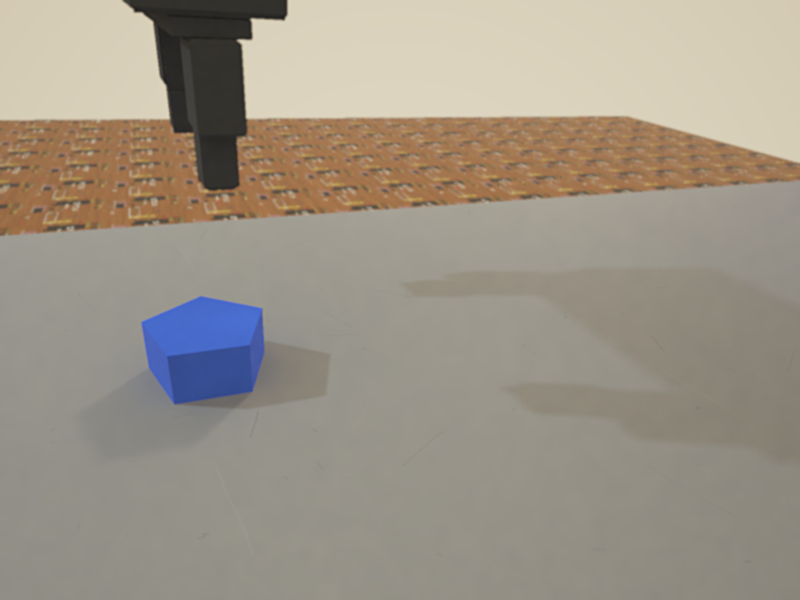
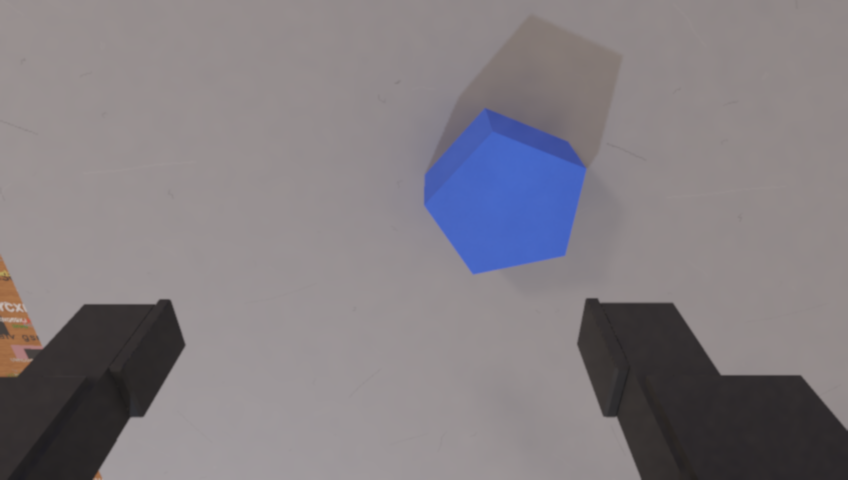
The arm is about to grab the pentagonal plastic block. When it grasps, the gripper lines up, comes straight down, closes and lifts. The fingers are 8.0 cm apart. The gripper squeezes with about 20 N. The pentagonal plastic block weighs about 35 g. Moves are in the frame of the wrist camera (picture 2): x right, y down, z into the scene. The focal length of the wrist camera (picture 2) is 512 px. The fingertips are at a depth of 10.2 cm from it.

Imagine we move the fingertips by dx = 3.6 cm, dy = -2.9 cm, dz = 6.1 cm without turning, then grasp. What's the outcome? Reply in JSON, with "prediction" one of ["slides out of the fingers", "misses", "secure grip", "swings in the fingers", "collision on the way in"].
{"prediction": "secure grip"}
